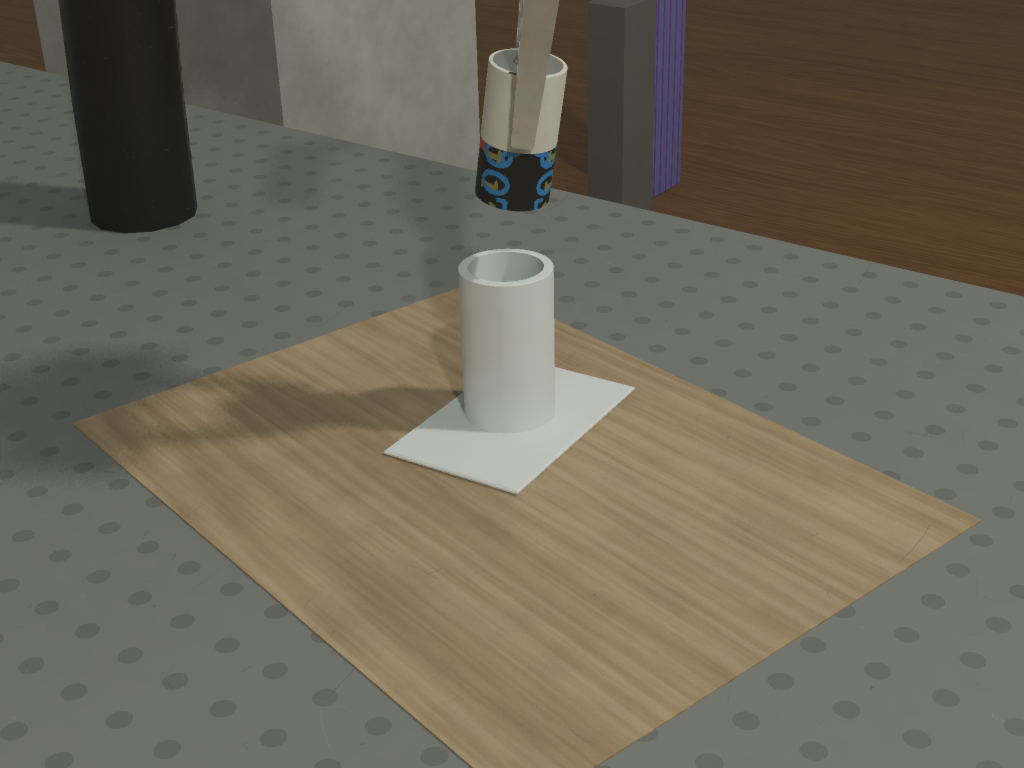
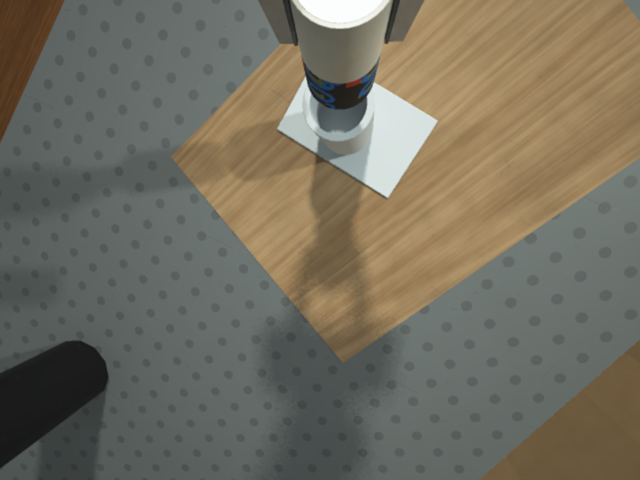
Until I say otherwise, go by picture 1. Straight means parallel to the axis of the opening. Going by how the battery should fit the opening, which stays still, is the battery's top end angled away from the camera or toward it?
The top end is angled 5 degrees toward the camera.
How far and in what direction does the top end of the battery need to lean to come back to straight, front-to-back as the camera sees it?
5° away from the camera
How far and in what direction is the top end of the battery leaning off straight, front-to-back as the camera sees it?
5° toward the camera
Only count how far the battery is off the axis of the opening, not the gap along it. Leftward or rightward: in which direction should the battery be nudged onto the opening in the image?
Leftward
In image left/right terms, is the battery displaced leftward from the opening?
No
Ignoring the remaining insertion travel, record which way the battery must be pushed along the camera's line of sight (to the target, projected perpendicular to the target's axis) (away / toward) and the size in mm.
Away, 5 mm
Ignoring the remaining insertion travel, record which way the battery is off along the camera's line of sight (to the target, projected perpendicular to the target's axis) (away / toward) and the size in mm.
Toward, 5 mm
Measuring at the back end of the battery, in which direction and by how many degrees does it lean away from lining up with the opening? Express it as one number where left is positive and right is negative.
-8°
